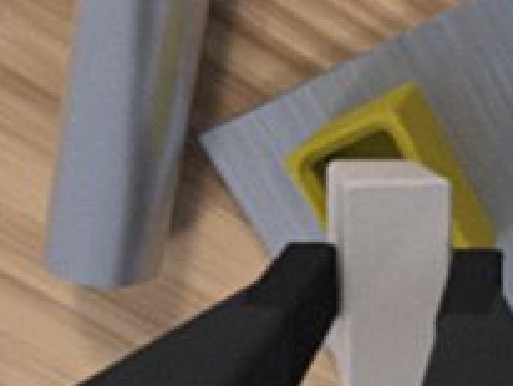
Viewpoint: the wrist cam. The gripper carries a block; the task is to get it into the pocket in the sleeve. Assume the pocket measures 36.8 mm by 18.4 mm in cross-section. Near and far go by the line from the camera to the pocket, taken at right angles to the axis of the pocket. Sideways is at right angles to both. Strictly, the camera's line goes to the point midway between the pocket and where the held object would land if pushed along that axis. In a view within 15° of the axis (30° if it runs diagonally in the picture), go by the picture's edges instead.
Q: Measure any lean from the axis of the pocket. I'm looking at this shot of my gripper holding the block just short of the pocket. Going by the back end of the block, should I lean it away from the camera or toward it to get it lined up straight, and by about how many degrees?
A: Away from the camera, 16°

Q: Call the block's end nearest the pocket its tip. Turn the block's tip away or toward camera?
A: toward

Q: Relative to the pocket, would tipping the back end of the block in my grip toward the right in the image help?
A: No

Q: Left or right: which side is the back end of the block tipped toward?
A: Right

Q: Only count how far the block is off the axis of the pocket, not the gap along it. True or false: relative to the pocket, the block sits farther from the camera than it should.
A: True

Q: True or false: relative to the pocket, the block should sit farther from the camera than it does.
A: False

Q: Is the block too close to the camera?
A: No.

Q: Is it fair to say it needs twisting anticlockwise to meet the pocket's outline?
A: Yes
